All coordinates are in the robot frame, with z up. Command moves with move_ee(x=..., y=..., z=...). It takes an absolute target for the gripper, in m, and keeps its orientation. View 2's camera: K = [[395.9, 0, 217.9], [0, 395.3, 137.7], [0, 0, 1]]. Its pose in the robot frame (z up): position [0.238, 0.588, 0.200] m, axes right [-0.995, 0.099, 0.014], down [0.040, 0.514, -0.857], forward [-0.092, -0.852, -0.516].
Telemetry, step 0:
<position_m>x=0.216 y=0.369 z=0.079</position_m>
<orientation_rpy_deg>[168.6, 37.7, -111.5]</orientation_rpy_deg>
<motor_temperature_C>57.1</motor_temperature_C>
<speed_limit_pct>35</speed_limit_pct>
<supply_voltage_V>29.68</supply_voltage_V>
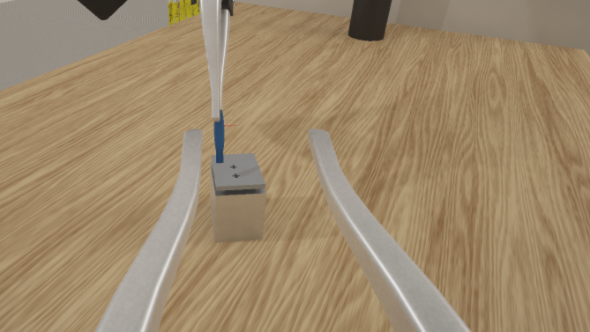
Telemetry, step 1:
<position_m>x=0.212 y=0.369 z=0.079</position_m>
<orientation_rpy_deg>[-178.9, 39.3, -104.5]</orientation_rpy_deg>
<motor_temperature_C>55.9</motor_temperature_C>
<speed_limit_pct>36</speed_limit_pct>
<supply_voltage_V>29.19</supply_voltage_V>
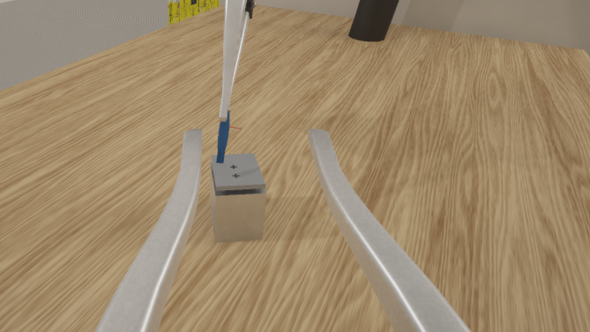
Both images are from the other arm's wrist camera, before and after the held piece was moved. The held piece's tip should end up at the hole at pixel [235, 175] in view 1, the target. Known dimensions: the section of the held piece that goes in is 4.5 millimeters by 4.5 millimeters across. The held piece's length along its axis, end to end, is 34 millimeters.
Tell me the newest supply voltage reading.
29.19 V
